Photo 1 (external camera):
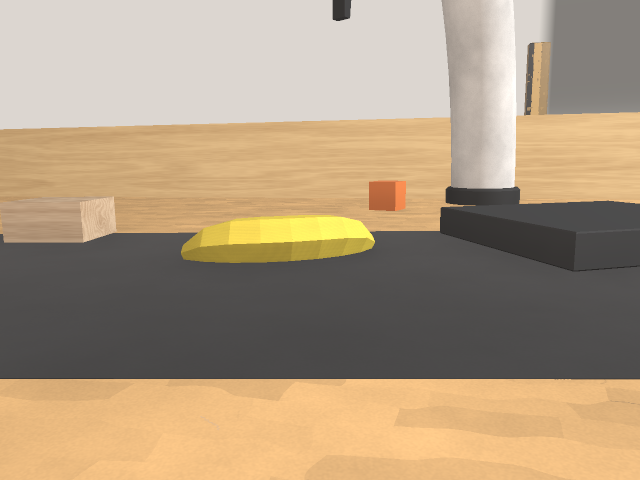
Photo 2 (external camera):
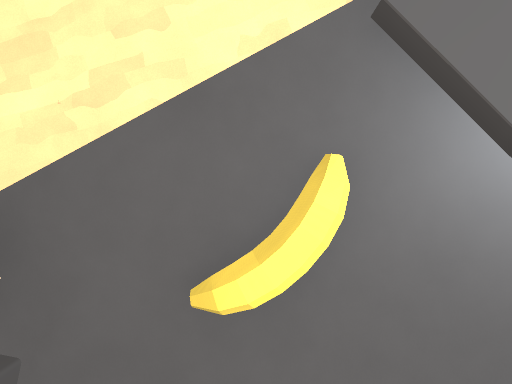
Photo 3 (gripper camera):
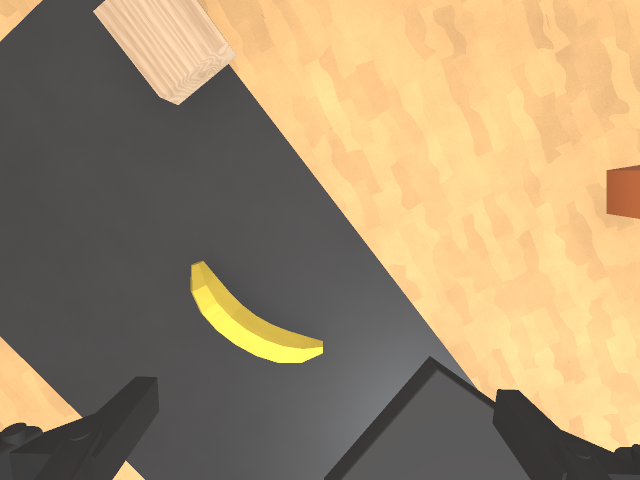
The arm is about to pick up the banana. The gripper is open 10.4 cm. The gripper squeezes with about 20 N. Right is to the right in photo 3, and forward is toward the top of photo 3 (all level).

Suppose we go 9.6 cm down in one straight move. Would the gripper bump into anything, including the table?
No
